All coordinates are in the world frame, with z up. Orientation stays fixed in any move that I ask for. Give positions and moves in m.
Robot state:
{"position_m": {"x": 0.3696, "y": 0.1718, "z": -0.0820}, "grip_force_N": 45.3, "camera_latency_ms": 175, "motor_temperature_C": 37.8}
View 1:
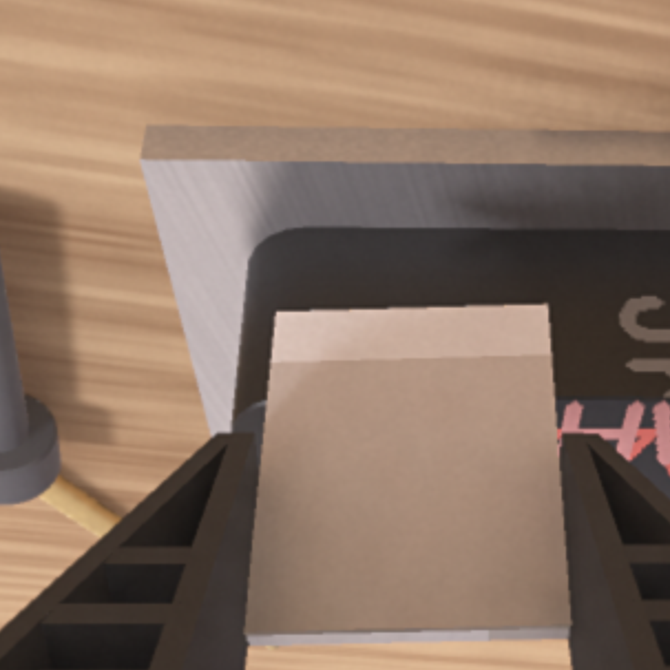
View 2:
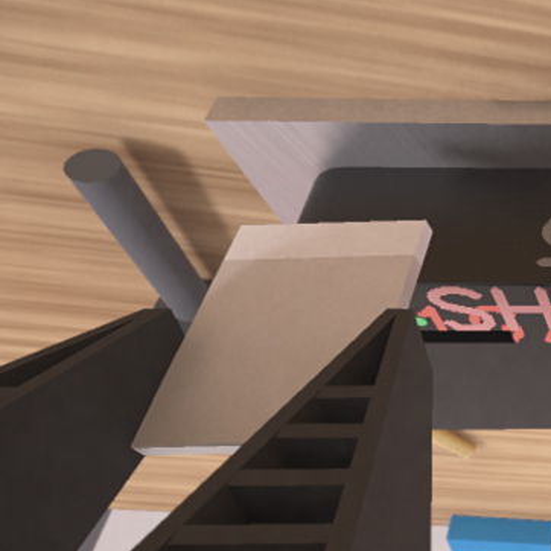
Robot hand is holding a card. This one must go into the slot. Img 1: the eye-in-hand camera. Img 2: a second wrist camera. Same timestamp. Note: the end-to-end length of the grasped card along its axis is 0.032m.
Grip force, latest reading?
45.3 N
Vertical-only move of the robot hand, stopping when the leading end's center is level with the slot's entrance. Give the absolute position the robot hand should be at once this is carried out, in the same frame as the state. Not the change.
{"x": 0.3696, "y": 0.1718, "z": -0.0823}
